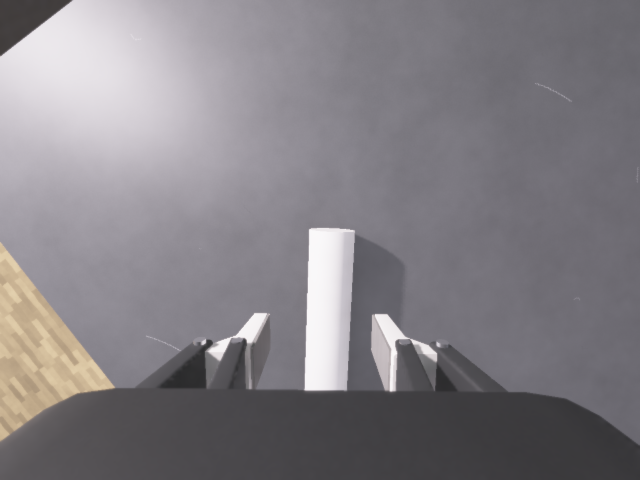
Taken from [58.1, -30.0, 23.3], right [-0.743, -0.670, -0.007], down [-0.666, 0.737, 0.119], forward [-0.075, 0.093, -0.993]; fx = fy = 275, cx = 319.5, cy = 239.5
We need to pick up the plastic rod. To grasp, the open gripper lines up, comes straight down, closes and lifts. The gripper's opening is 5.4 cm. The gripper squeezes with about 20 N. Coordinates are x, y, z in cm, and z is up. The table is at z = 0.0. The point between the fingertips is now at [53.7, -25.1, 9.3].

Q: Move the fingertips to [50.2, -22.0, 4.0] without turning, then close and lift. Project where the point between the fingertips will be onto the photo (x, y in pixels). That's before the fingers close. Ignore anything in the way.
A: [327, 359]

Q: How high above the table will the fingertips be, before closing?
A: 4.0 cm

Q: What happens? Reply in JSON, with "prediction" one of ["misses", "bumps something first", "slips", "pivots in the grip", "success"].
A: {"prediction": "misses"}
